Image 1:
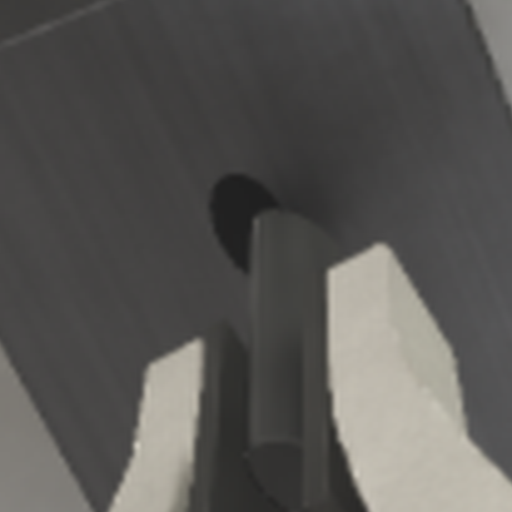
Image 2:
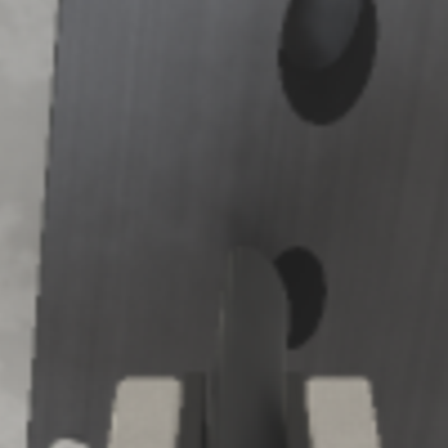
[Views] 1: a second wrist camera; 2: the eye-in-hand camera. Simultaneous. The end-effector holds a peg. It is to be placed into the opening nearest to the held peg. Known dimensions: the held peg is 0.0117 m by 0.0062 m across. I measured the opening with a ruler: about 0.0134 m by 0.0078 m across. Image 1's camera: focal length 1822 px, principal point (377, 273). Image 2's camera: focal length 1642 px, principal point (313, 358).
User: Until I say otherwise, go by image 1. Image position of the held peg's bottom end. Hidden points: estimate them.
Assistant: (300, 246)
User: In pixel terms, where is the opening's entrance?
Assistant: (251, 228)
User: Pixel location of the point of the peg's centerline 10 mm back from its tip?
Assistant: (301, 280)
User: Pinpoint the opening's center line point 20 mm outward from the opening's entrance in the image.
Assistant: (247, 306)
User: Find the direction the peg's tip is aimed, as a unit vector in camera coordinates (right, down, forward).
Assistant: [-0.05, -0.36, 0.93]
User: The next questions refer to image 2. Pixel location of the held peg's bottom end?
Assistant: (257, 288)
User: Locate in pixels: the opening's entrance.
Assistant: (293, 299)
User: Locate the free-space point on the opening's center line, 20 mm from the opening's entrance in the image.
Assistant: (298, 367)
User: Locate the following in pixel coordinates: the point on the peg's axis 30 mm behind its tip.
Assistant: (248, 408)
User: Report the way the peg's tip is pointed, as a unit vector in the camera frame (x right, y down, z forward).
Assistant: [0.00, -0.44, 0.90]
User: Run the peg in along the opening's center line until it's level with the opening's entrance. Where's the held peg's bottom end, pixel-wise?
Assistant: (257, 275)
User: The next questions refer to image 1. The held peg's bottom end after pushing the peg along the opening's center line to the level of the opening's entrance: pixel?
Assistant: (300, 232)
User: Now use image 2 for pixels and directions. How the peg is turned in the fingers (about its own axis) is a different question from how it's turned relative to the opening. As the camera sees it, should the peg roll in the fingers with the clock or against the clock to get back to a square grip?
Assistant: with the clock
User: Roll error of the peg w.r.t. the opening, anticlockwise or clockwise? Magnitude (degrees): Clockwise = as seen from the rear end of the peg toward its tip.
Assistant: anticlockwise, 30 degrees
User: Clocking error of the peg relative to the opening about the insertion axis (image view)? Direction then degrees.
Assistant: CCW 30 deg
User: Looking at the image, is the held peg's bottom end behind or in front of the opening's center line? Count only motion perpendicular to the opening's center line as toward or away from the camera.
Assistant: in front
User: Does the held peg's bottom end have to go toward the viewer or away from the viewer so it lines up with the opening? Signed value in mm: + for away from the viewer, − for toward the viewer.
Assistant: 3.2
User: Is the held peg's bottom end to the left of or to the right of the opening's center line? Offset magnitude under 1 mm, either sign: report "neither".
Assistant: left
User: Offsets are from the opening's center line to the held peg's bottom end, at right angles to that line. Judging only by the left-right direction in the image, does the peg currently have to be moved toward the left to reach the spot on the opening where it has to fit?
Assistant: No
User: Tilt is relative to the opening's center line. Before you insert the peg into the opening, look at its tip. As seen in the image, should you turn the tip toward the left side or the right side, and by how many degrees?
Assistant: The left side, 2 degrees
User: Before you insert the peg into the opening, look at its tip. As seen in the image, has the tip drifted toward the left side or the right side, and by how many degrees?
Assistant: The right side, 2 degrees
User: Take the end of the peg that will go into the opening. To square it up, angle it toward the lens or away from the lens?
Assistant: Away from the lens
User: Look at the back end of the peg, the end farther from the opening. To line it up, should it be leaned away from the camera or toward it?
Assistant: Toward it
